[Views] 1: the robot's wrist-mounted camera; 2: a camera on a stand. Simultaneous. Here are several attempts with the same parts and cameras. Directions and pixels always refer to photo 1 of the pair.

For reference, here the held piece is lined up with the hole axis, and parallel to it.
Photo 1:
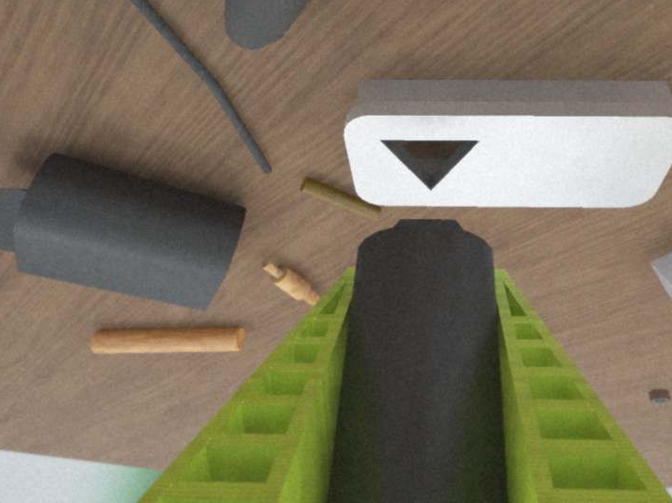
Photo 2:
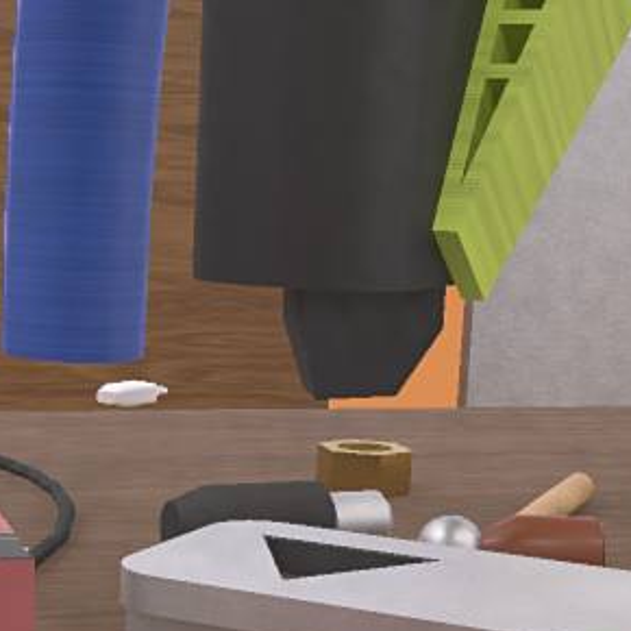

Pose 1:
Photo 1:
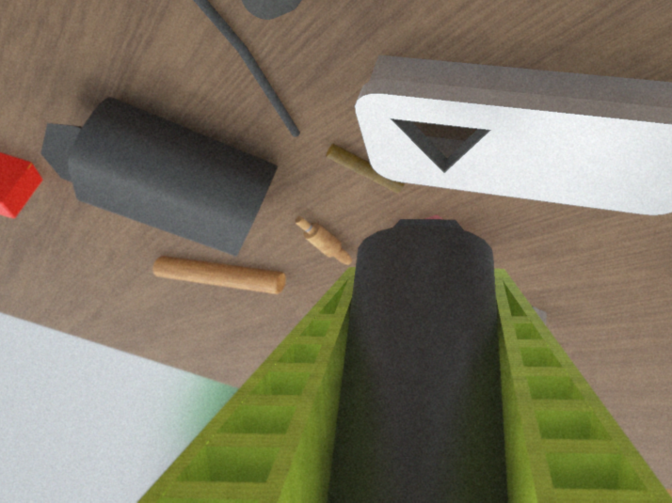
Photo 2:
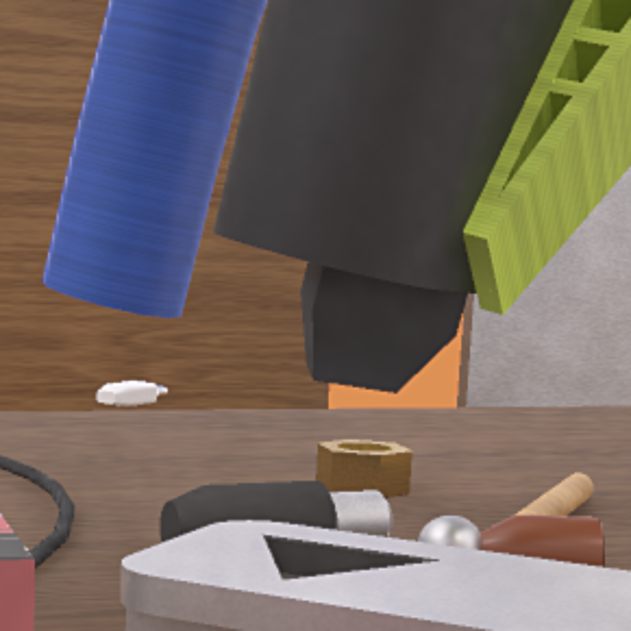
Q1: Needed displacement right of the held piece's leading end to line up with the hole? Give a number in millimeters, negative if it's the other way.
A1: -1.9

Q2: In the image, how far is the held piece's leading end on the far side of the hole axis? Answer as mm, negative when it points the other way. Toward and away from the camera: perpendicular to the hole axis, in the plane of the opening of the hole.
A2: 3.0

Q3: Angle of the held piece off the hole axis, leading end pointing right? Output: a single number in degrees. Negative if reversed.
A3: -10

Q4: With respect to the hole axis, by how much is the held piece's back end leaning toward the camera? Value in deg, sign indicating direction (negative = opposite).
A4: 6
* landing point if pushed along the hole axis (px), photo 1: (446, 149)

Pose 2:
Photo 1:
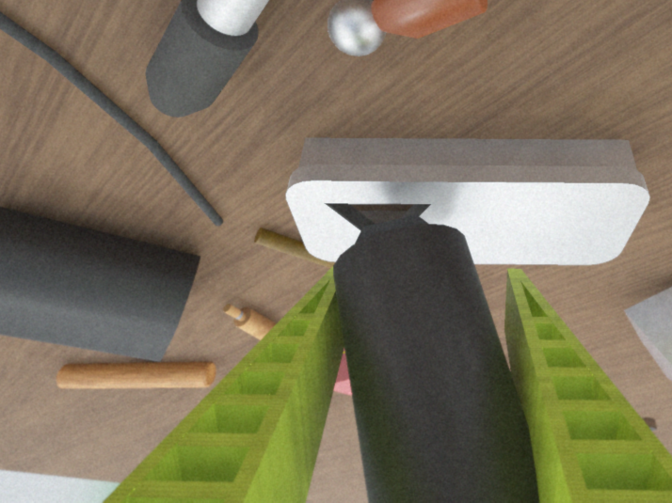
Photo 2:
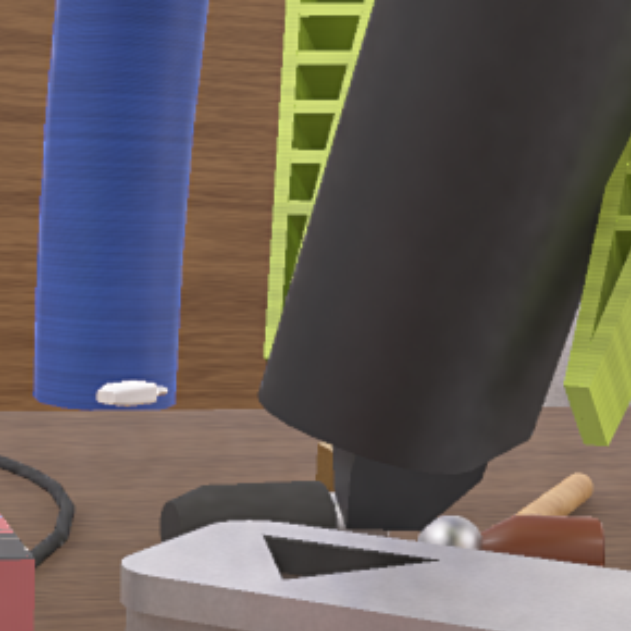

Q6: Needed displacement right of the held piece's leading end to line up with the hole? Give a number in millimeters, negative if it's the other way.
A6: -3.1

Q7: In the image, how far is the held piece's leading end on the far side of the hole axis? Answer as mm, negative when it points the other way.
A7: -5.1

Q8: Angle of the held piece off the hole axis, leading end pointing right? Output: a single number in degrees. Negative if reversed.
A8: -15
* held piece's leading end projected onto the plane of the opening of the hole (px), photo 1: (392, 211)

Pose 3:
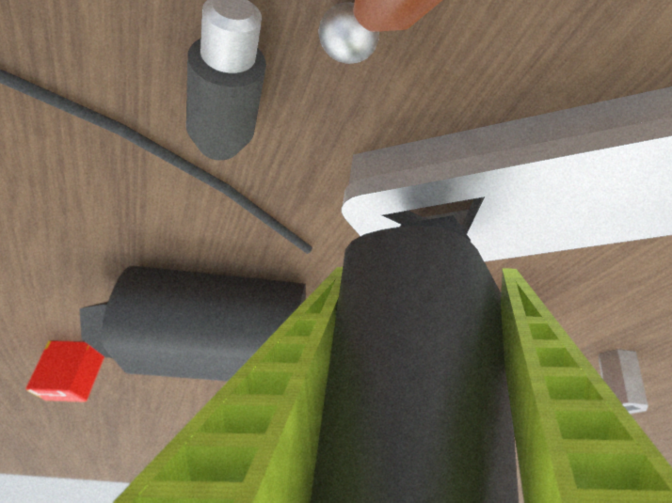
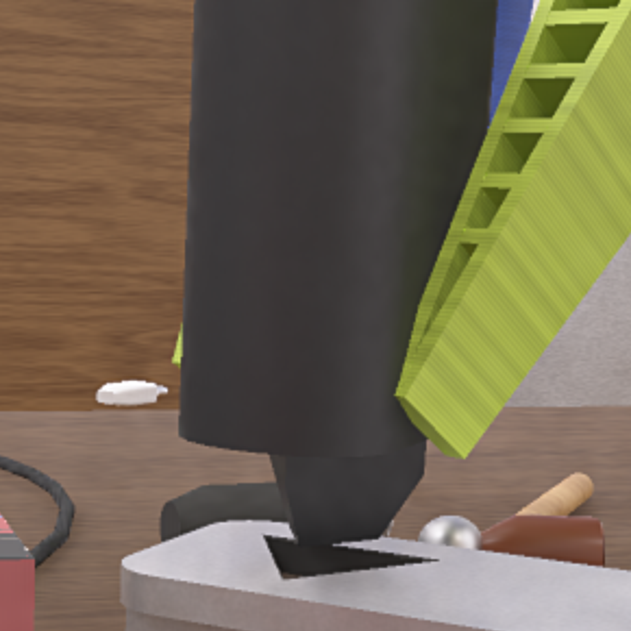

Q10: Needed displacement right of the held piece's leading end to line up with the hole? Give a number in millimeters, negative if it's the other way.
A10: 2.4

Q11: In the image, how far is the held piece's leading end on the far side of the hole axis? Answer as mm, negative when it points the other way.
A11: -1.1

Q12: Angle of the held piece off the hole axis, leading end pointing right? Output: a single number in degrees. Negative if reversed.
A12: 0

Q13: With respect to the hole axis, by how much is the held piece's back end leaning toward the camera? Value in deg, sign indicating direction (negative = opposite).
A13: 0
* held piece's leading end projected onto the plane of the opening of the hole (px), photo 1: (432, 220)

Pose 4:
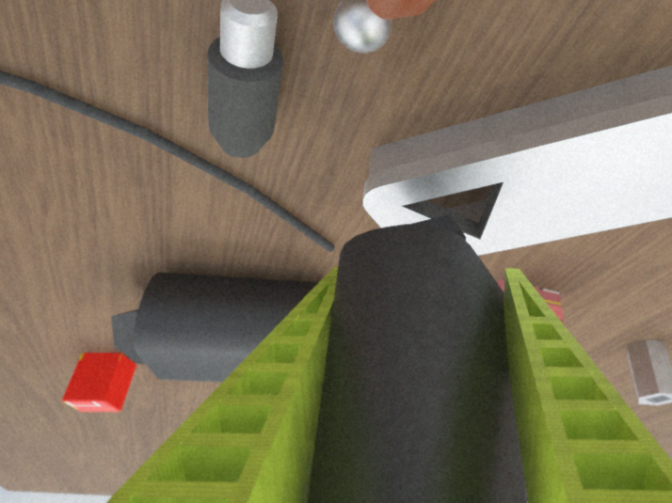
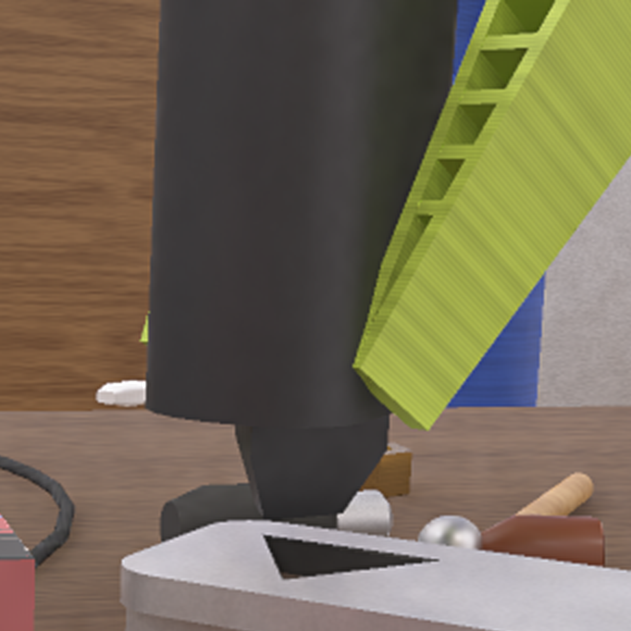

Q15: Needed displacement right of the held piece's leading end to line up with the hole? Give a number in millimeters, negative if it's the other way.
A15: 8.5

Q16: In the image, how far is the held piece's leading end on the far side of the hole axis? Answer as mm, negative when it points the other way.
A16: 0.3

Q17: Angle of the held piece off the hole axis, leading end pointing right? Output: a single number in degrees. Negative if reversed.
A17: 0

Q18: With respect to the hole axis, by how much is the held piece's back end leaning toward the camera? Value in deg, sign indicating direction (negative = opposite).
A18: 0
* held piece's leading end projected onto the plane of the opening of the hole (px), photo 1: (430, 211)

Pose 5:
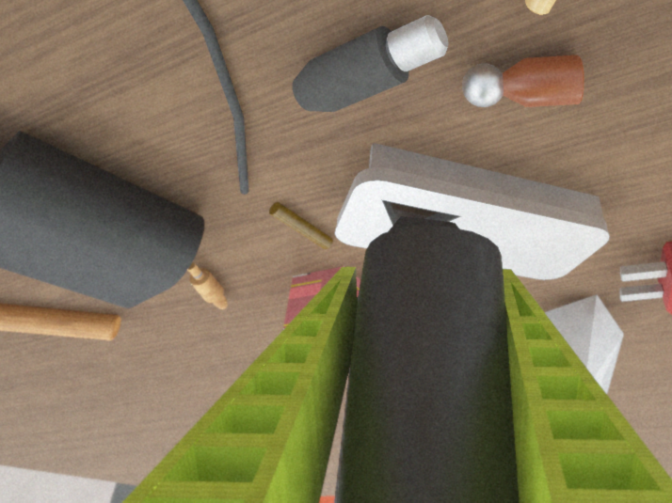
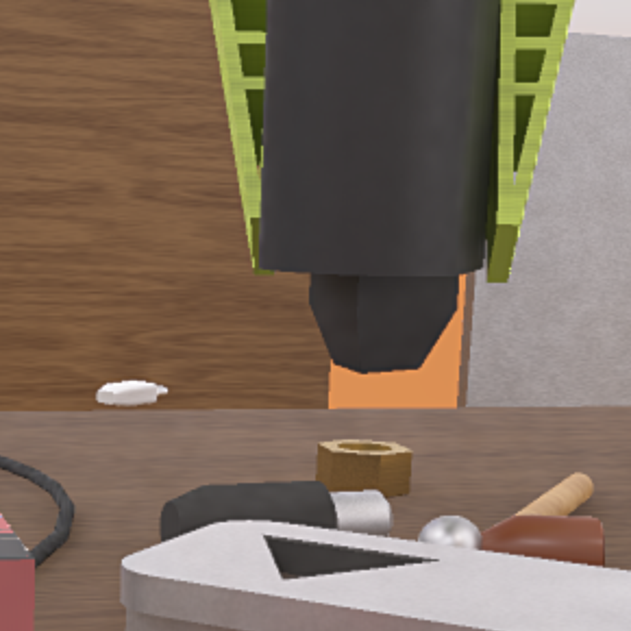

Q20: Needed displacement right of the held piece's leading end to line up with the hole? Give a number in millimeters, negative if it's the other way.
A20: -3.4

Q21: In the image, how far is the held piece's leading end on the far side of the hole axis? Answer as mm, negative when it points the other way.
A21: -34.7

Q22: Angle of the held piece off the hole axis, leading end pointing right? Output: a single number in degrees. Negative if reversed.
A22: 1

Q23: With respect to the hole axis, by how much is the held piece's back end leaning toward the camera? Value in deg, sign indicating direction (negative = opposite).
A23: 0
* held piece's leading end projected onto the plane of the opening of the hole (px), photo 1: (426, 158)
